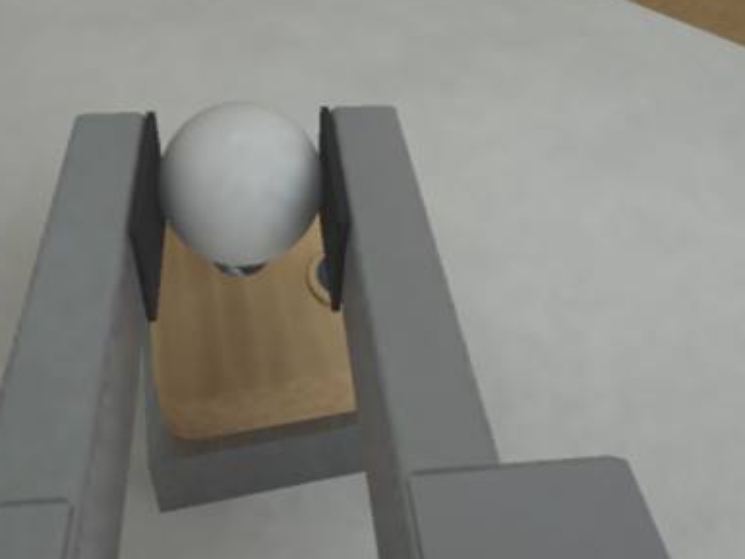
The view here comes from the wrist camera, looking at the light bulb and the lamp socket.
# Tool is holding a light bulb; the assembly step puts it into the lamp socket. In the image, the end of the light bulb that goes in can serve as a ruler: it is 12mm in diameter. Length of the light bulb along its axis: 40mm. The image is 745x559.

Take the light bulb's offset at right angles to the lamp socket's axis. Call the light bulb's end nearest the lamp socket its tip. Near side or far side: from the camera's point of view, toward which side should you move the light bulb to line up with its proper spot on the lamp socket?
Far side
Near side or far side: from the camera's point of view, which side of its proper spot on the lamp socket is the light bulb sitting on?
Near side
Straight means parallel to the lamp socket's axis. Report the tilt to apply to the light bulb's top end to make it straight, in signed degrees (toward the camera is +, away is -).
-19°
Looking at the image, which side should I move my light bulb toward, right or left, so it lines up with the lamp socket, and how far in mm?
Right, 21.5 mm
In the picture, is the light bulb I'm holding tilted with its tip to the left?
Yes
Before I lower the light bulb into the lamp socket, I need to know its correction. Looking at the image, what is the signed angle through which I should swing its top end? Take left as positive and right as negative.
4°
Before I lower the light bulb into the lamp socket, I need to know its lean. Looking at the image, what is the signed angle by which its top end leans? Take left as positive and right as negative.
-4°
